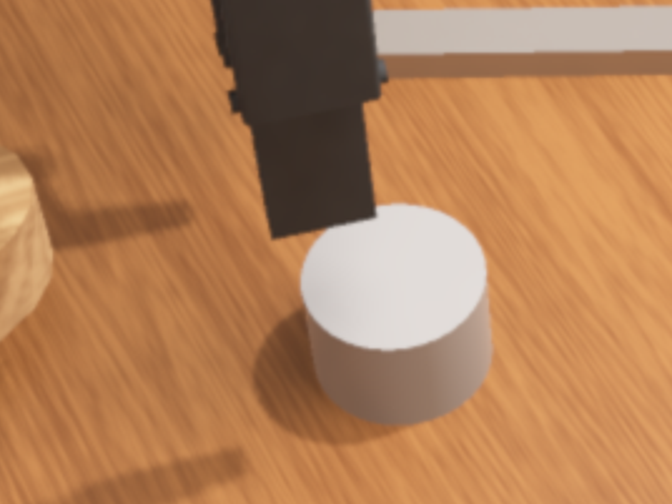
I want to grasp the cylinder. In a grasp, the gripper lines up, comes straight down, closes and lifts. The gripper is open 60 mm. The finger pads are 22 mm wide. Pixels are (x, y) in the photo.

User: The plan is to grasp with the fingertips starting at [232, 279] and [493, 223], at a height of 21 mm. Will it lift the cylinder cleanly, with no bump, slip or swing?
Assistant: Yes
